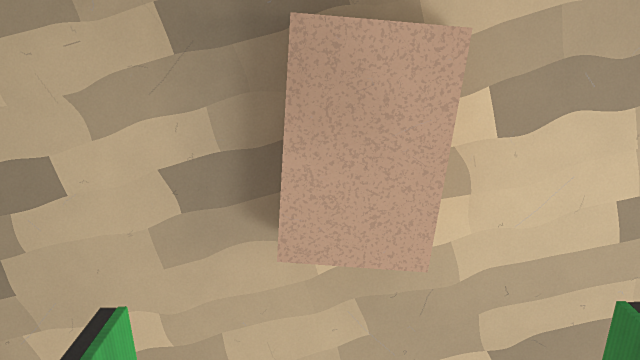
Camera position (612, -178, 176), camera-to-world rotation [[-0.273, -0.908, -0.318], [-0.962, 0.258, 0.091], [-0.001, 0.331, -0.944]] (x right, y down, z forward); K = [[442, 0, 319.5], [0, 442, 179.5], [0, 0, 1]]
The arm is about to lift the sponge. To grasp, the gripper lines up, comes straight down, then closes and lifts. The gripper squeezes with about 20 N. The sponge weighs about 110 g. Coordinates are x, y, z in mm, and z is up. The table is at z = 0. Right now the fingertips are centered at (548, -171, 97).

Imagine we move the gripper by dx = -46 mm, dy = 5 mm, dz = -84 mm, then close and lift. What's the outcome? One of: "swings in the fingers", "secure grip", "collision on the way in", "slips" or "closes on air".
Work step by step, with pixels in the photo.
Open fingertips: (243, 295) and (482, 292)
Their height above the table: 13 mm
Way in: clear.
Between the pads: nothing. They close 10 mm to the side of it.
Answer: closes on air
